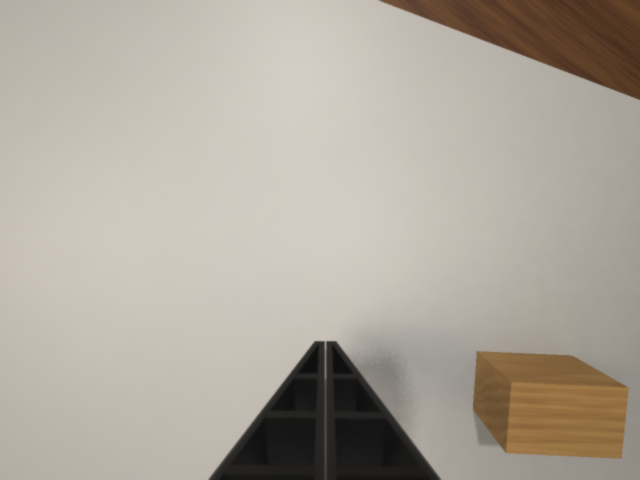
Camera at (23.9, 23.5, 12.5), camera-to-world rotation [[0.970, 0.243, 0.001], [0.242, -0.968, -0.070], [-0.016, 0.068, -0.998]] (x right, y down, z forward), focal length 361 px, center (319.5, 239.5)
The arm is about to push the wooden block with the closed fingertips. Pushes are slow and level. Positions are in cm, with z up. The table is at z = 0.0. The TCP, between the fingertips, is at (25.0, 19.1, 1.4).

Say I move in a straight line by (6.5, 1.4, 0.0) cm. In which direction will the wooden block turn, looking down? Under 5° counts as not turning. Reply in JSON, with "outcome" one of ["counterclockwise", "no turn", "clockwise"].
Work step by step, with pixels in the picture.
The push goes from (325, 359) to (538, 366).
In the picture, it goes mostly right.
The center of mass is at (542, 399). Projected to the push's height, it's at (545, 402).
The push's line passes above the center of mass.
Pushing right, above the center of mass, turns it clockwise.
Answer: {"outcome": "clockwise"}

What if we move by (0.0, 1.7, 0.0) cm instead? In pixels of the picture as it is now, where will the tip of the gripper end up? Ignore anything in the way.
(338, 307)

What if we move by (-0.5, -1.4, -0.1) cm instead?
(299, 394)

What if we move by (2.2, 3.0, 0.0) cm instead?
(417, 286)
